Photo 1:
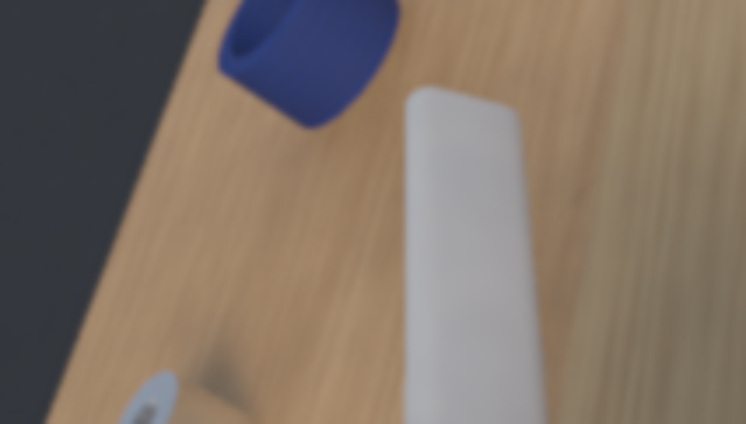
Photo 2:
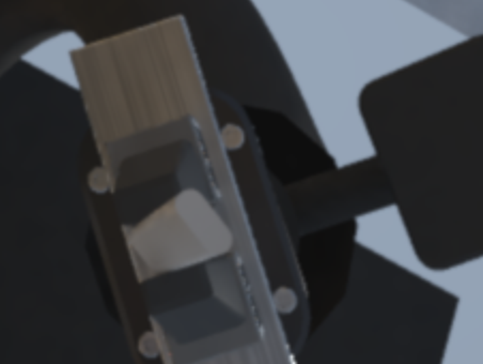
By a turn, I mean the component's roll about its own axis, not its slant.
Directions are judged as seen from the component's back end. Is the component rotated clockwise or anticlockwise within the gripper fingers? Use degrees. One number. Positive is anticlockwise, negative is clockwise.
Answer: -21

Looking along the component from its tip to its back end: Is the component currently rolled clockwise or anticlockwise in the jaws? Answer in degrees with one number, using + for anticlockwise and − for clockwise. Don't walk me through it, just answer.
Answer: 21

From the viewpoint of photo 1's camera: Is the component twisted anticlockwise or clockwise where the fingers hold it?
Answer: Clockwise

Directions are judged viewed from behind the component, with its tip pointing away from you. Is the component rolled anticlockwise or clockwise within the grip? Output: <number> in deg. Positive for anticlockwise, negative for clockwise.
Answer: -21
